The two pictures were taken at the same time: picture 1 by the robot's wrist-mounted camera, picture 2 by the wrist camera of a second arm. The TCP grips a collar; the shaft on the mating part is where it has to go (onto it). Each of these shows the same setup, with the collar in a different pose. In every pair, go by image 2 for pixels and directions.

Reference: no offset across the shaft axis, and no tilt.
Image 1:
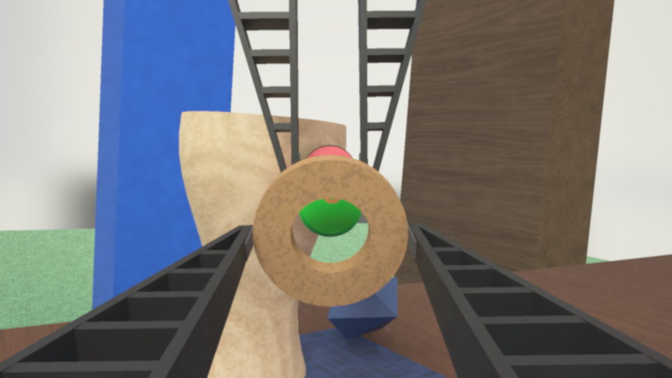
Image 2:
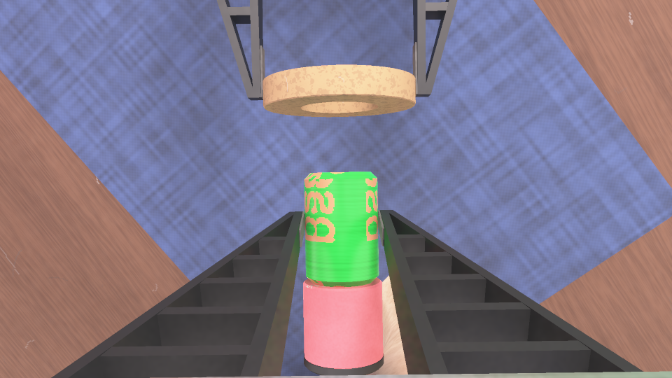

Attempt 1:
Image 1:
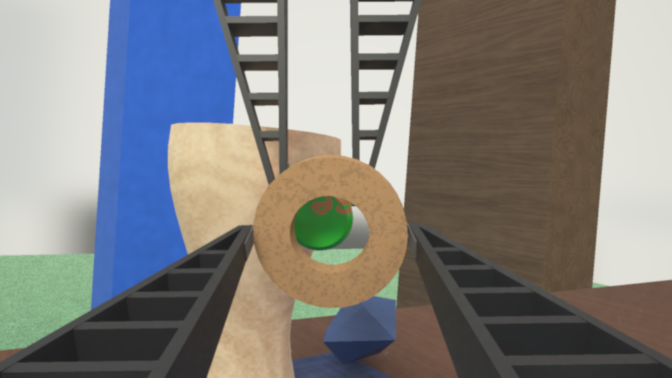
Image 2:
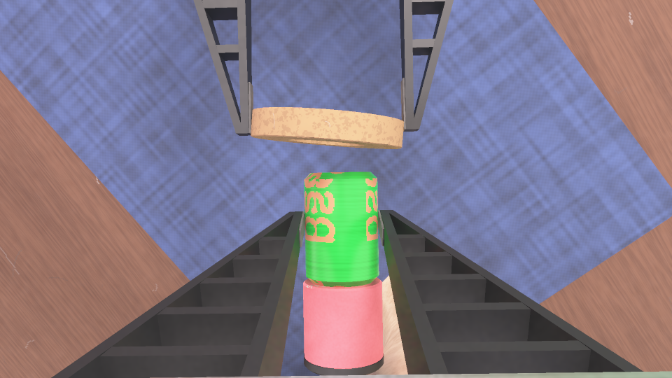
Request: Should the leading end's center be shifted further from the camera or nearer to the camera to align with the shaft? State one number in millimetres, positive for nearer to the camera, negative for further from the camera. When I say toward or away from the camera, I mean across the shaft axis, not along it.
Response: 0.2
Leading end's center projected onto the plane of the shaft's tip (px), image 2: (327, 172)

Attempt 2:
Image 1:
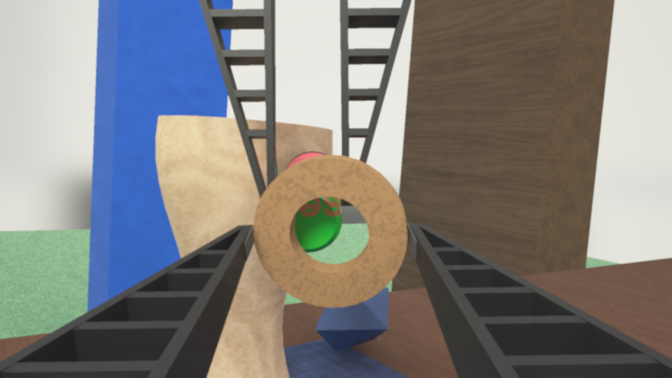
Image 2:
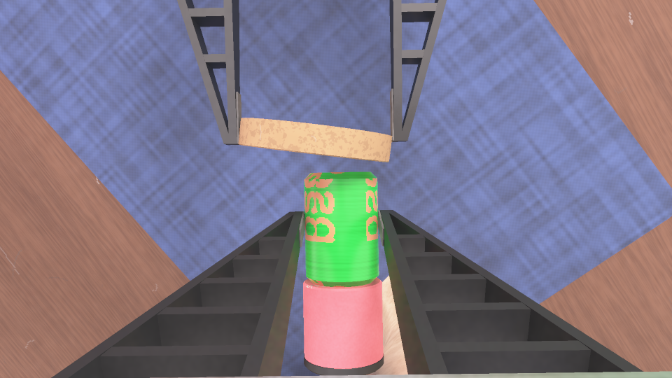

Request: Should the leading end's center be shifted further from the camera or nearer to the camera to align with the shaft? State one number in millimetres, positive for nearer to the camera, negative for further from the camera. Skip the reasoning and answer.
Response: 0.2
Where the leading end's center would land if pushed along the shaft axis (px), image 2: (314, 173)

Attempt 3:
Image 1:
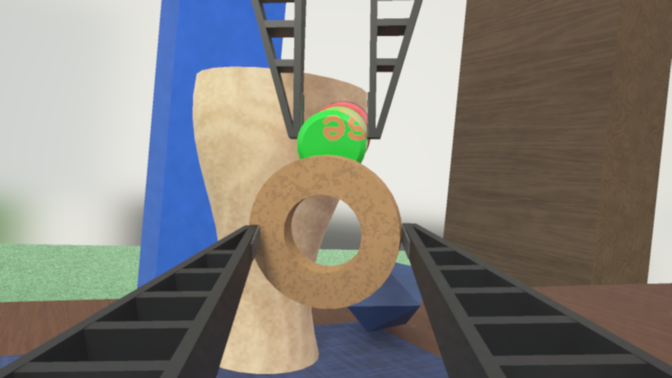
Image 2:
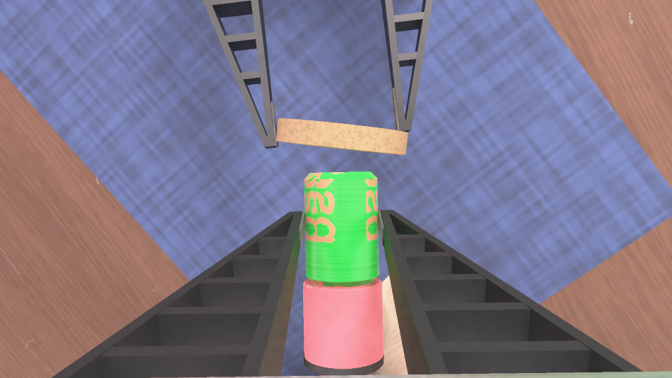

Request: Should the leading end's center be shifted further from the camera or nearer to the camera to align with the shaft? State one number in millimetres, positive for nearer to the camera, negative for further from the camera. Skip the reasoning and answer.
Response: 25.7
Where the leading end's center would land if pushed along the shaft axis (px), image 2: (341, 173)

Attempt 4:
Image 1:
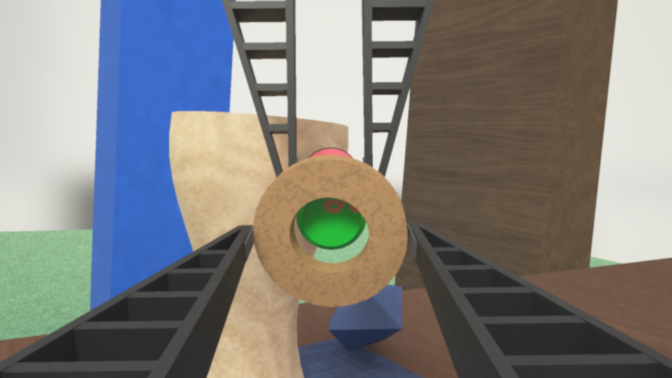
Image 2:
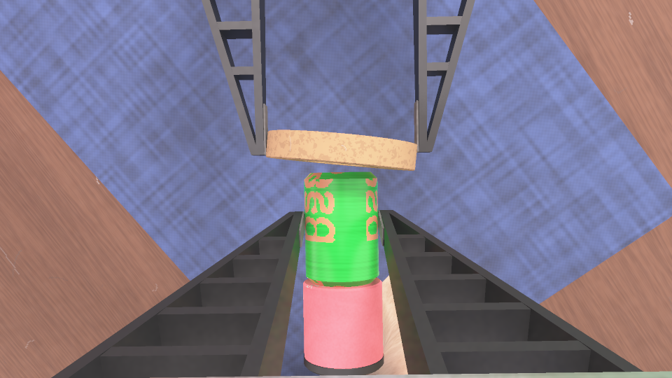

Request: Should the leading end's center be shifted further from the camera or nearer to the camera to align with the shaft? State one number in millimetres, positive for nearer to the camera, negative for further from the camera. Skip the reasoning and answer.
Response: 2.1
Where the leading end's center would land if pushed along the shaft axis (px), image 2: (340, 172)
